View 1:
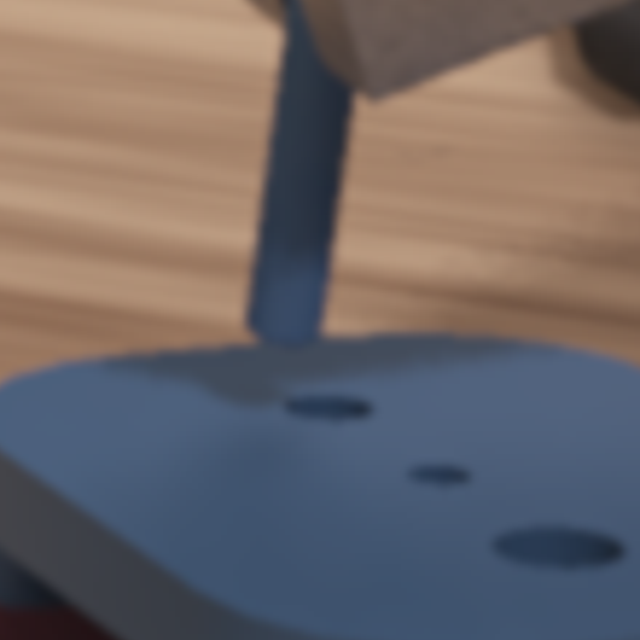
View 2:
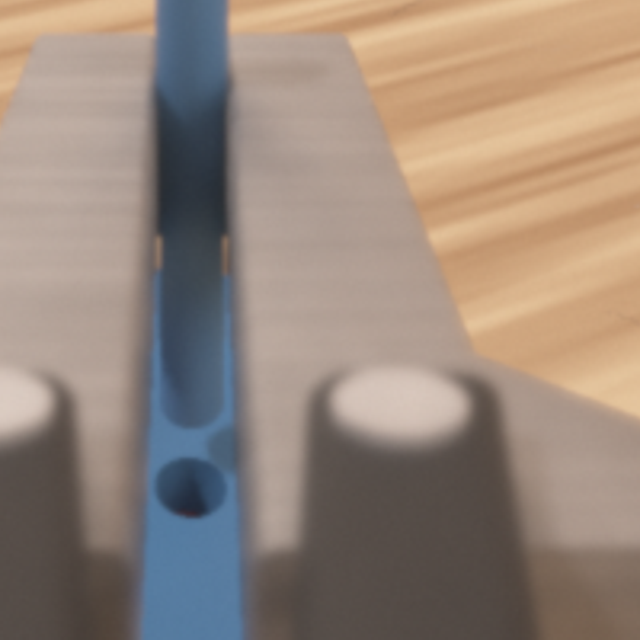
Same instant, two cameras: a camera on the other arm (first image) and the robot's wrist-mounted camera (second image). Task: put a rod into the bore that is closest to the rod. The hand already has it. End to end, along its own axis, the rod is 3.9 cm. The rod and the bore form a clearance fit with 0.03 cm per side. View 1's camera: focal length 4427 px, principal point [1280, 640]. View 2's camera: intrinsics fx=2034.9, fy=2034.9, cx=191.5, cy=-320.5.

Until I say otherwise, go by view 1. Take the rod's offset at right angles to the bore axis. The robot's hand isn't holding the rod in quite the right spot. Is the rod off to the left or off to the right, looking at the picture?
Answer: It's off to the left.
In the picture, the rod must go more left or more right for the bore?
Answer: More right
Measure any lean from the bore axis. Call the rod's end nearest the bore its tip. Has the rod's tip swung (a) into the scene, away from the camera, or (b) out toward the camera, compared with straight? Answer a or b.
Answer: a
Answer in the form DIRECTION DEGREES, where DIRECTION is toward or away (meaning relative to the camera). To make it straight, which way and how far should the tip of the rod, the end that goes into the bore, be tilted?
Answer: toward 2
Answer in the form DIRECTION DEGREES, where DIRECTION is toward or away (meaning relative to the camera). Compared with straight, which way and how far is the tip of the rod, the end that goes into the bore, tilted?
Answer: away 2
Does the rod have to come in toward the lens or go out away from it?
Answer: out
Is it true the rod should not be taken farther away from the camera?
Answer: No
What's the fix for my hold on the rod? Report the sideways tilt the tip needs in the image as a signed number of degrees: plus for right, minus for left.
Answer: 6°
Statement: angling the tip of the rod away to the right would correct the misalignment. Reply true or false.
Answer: true
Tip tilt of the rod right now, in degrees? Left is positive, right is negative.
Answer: +6°
